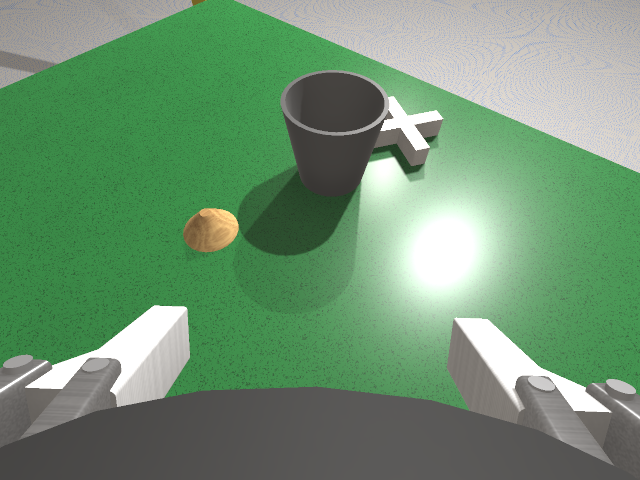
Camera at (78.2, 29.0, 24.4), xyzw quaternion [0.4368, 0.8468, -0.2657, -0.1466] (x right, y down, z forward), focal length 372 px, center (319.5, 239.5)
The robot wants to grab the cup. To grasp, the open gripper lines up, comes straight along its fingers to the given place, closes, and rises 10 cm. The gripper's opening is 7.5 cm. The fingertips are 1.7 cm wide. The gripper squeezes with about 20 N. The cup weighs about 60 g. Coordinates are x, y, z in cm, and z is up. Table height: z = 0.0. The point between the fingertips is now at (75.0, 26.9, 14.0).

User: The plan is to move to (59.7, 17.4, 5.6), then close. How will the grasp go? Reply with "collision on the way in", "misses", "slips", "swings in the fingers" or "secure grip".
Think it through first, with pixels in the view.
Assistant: Open fingertips: (281, 146) and (381, 150)
Their height above the table: 5.6 cm
Way in: clear.
The fingers overlap it by 2.1 cm from their tips.
They meet a corner or a slope.
That's too steep for friction to hold.
Answer: slips

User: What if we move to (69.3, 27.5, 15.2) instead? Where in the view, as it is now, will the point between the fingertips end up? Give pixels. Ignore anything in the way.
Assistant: (434, 201)

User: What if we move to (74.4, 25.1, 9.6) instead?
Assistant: (289, 340)
